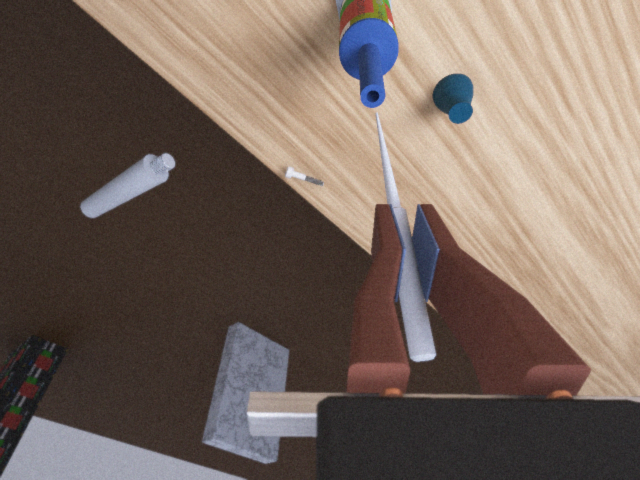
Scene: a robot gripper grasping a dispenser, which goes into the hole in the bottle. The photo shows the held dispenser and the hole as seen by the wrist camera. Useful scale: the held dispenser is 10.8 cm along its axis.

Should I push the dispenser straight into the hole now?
Not yet. Swing the dispenser's rear end 4° to the left and 18° nearer to the camera, pivoting on its tip. Shift the dispenser 1 mm to the left and 4 mm further from the camera. Then slide it straight in.
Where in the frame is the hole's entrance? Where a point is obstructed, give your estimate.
[372, 96]
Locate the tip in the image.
[376, 113]
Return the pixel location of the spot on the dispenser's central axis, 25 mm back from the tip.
[385, 157]
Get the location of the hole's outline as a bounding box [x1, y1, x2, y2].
[366, 90, 379, 102]
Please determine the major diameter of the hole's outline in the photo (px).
13
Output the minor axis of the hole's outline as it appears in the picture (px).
12
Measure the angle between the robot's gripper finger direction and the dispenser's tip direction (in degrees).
30
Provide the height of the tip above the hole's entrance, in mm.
24
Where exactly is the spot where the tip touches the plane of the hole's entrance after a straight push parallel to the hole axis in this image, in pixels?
[374, 88]
